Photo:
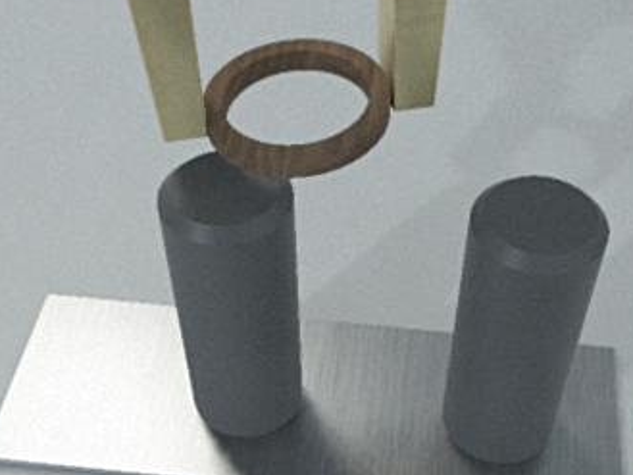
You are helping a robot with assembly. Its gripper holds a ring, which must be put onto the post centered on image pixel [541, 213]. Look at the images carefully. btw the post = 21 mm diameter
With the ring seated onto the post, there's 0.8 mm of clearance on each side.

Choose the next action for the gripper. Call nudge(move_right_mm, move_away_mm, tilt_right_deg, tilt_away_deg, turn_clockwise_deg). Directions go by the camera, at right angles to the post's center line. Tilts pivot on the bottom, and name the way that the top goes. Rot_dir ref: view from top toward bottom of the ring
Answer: nudge(38.1, -13.8, 4, 1, 0)

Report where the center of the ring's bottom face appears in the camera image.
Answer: [298, 116]

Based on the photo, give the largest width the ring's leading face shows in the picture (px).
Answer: 185 px

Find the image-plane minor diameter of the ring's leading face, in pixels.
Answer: 119 px

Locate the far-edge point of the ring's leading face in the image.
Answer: [309, 59]

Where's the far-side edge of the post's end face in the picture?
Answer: [539, 175]

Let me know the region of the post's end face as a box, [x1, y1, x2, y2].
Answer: [484, 175, 598, 255]

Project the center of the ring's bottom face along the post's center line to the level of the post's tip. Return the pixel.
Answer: [299, 135]
